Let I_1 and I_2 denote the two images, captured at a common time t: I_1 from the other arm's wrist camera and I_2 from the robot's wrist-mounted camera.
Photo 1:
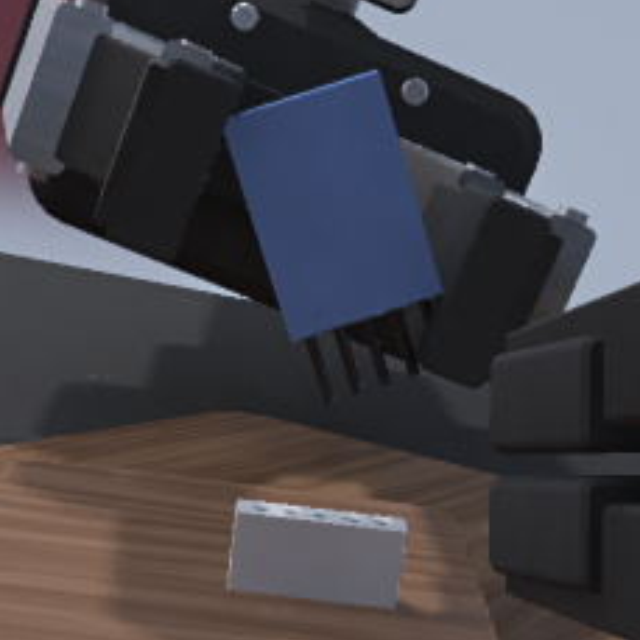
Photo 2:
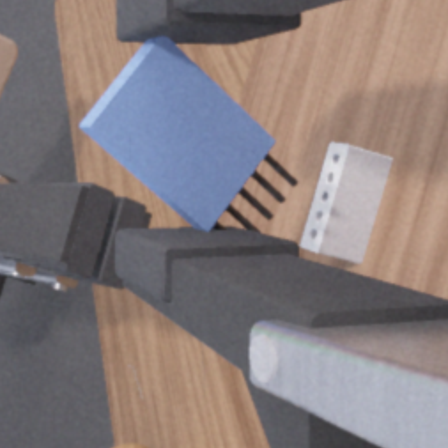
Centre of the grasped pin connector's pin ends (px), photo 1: x=386, y=383
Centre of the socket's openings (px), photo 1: x=321, y=515
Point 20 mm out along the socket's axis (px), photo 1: x=344, y=343
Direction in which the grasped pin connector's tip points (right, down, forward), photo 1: [0.29, 0.92, 0.26]
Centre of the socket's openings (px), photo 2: x=324, y=196
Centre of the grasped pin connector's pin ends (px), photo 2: x=270, y=217
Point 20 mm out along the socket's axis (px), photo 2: x=226, y=169
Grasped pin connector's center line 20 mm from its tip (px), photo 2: x=185, y=139
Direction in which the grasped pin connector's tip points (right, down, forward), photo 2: [0.74, 0.62, 0.26]
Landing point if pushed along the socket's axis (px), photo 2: x=345, y=237
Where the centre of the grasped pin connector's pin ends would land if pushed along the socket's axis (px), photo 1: x=369, y=502

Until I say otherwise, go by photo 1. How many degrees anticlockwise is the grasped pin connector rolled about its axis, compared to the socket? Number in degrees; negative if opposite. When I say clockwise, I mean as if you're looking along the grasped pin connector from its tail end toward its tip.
+4

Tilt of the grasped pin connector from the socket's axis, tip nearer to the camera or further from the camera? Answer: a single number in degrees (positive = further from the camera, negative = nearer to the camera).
+1

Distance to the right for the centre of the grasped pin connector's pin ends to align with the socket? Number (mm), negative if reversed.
-5

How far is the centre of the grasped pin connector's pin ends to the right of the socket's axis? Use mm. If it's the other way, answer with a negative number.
+5

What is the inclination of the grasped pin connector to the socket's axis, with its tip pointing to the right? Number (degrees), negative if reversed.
+25

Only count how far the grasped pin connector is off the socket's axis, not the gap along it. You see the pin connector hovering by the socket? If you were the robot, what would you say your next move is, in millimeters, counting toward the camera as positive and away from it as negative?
+9 mm
